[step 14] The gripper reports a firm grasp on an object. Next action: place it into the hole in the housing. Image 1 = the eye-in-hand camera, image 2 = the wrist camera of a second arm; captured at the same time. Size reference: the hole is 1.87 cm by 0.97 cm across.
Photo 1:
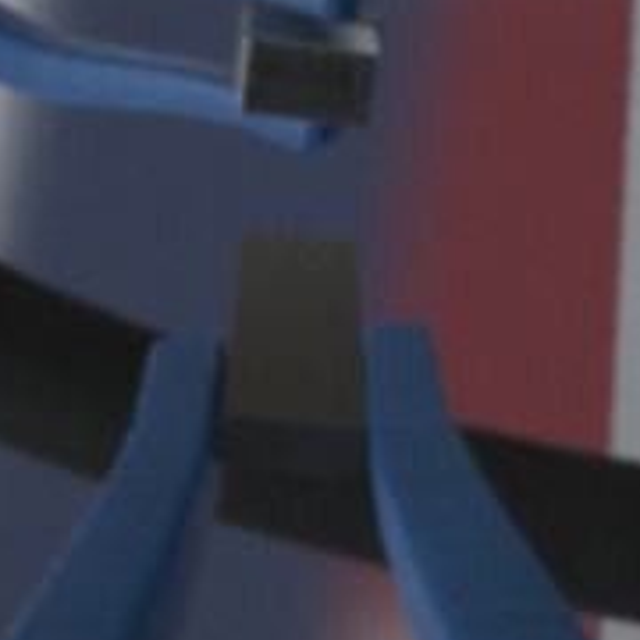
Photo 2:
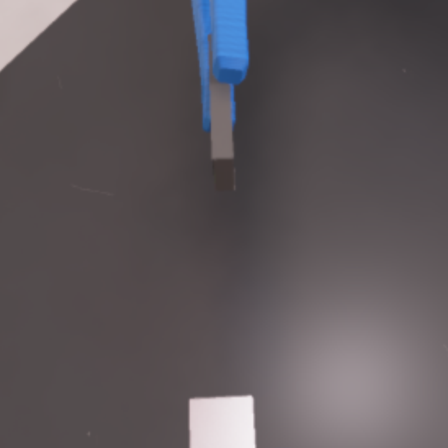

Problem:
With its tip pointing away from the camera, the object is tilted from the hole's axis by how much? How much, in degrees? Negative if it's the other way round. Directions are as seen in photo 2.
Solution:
0
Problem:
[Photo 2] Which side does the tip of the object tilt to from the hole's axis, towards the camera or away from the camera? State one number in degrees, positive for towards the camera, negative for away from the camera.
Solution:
0
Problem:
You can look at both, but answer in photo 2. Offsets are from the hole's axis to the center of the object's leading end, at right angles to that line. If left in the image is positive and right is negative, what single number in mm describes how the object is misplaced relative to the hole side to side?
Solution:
-3 mm
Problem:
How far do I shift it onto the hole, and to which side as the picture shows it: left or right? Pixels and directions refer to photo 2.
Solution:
3 mm to the left
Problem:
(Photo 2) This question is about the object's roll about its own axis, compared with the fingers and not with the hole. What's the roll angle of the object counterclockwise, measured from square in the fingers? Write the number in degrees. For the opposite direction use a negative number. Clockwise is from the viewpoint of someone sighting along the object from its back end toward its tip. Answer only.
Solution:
-12
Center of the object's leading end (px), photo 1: (295, 254)
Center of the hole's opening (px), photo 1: (307, 83)
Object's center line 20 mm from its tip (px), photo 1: (294, 324)
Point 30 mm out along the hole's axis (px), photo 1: (306, 139)
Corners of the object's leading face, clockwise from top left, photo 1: (241, 227), (355, 241), (348, 282), (236, 268)
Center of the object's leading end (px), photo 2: (224, 175)
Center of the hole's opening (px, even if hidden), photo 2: (223, 411)
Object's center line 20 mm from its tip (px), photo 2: (221, 120)
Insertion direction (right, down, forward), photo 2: [0.05, 0.92, -0.39]
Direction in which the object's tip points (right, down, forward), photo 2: [0.05, 0.92, -0.40]
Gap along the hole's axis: 6.9 cm
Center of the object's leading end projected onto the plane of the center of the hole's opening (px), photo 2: (233, 409)
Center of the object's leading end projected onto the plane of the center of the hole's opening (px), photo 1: (299, 96)
